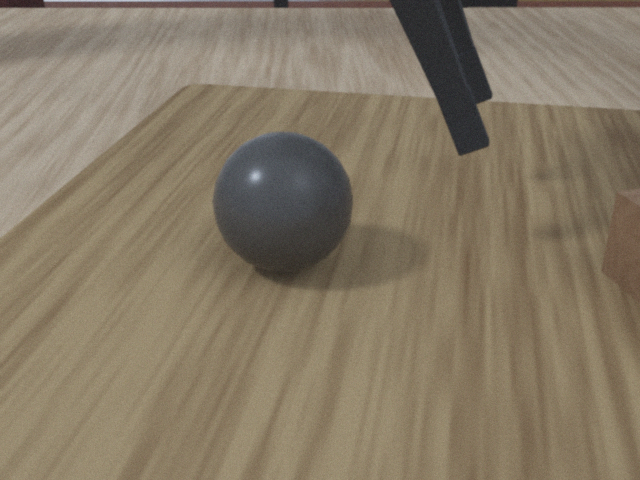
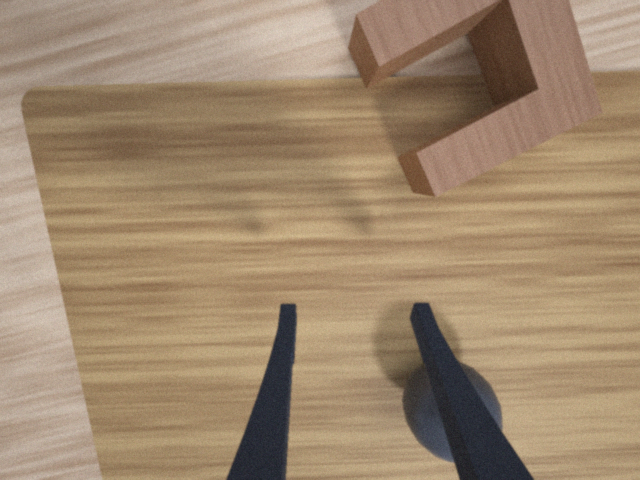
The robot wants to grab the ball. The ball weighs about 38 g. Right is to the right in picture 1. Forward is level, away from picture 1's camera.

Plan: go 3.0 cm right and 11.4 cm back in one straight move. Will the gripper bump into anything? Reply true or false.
false
